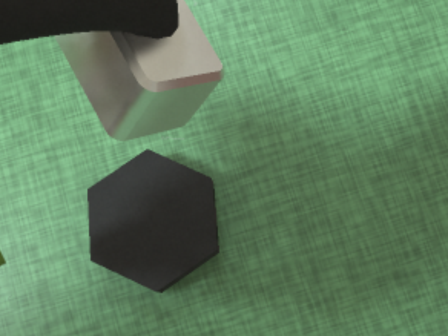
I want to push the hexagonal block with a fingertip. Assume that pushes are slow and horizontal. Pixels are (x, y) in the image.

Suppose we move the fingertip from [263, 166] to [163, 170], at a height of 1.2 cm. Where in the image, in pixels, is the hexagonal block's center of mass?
[154, 221]

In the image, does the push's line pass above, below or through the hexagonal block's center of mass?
Above it

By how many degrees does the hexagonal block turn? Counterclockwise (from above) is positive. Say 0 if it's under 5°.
28
